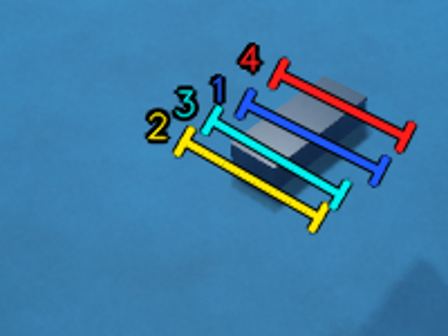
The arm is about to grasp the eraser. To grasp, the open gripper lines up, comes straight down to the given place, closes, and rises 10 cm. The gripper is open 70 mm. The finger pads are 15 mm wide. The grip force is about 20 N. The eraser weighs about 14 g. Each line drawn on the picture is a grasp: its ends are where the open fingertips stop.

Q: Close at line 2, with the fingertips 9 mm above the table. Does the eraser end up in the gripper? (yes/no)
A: no
